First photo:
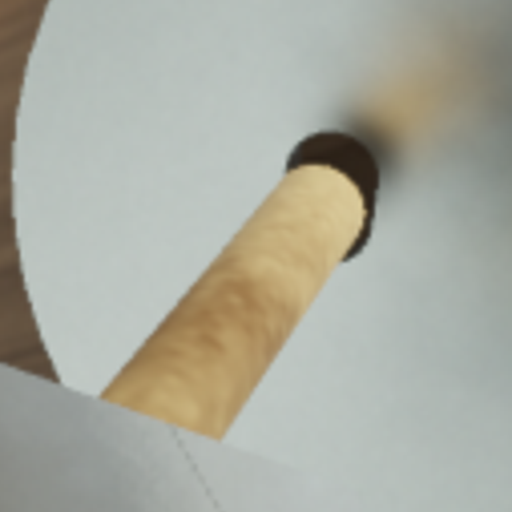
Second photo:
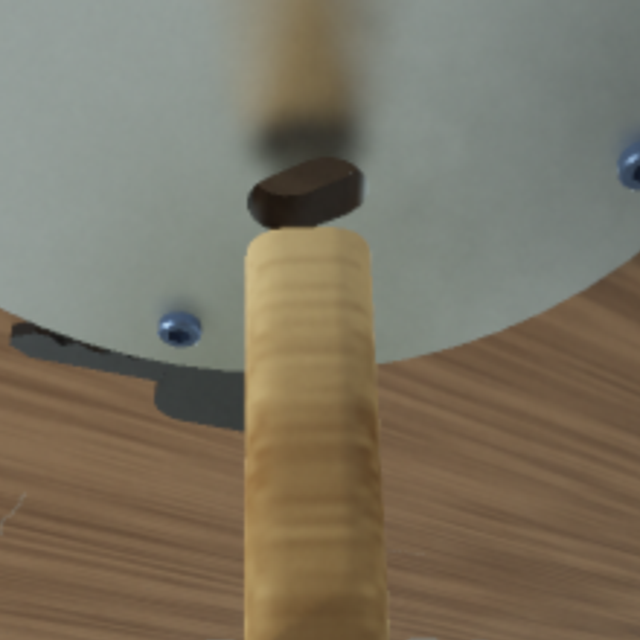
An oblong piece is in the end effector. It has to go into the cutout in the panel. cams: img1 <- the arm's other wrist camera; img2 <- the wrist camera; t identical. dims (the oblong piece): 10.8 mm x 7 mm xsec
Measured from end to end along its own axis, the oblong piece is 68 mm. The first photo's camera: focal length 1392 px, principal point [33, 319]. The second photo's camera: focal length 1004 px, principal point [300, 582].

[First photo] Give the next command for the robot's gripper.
Twist the oblong piece 28° anticlockwise, as seen from its rear end. Then slide it straight in.
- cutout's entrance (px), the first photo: [328, 199]
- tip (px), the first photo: [303, 227]
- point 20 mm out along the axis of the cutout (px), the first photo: [249, 301]
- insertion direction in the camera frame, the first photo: [0.44, -0.42, 0.80]
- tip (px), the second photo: [308, 256]
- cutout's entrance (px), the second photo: [307, 196]
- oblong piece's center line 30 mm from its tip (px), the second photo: [315, 575]
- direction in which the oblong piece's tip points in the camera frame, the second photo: [-0.01, -0.93, 0.37]
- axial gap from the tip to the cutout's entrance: 6.4 mm
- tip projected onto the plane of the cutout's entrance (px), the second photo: [308, 198]
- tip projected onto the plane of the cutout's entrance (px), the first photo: [326, 198]

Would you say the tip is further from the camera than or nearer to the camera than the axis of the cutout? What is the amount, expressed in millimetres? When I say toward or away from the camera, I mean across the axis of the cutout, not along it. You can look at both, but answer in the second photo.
further, 0.2 mm
